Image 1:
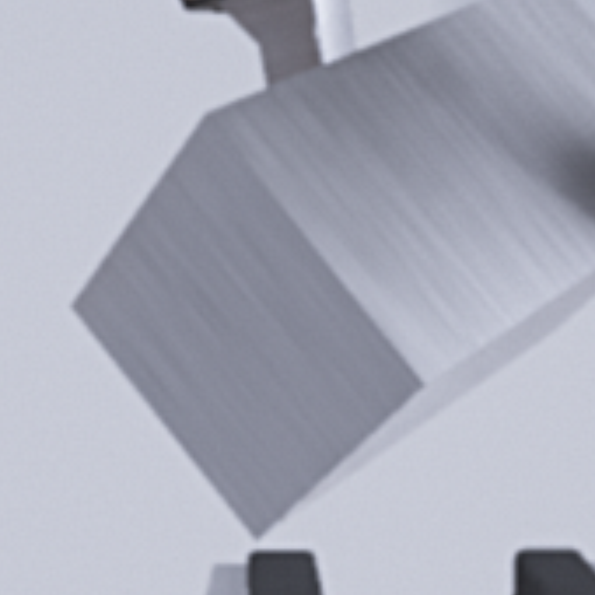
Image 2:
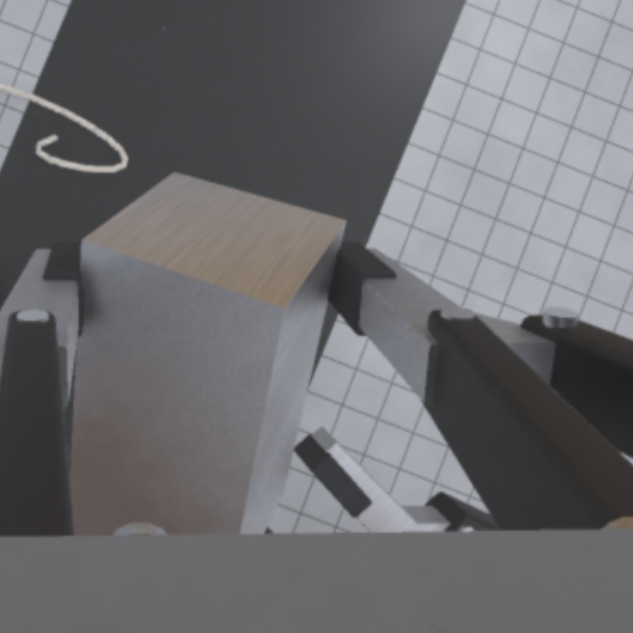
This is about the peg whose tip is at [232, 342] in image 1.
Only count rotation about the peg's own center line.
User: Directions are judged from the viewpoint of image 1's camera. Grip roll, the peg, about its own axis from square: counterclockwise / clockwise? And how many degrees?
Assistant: counterclockwise, 30 degrees
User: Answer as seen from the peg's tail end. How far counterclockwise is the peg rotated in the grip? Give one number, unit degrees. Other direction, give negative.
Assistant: -30
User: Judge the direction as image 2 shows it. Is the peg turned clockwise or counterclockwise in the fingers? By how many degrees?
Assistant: clockwise, 30 degrees
